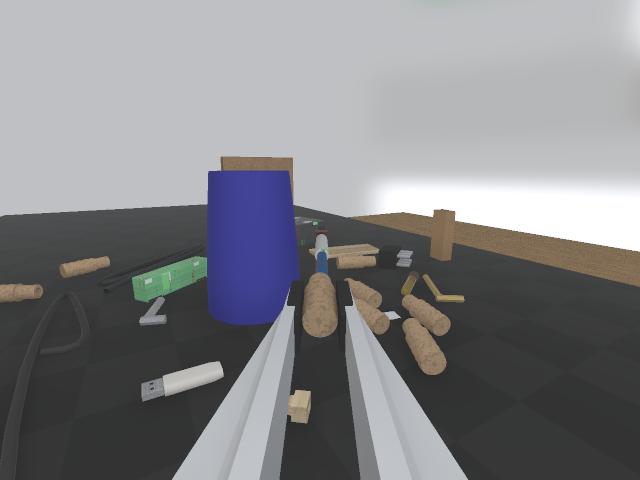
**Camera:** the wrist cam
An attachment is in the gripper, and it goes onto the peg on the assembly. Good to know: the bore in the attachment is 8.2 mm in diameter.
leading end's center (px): (319, 283)
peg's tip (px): (322, 273)
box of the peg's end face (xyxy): [316, 267, 327, 278]
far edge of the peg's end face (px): (322, 278)
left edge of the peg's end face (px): (316, 273)
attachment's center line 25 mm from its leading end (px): (319, 298)
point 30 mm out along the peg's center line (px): (322, 289)
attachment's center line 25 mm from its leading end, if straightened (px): (319, 298)
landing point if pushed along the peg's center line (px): (319, 273)

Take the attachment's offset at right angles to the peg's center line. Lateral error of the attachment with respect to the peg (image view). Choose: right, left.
Left

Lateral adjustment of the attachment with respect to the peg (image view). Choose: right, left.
Right

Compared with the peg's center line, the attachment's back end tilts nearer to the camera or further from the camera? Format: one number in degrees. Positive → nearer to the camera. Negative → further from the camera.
0
